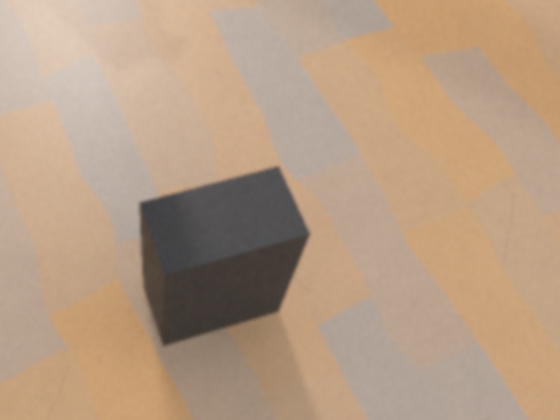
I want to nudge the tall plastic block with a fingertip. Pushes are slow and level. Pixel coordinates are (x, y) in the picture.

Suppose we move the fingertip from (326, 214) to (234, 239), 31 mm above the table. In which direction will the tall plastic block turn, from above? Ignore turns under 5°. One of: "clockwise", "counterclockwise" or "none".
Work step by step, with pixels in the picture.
In the picture, it goes mostly left.
The center of mass is at (216, 263).
The push's line passes above the center of mass.
Pushing left, above the center of mass, turns it counterclockwise.
Answer: counterclockwise
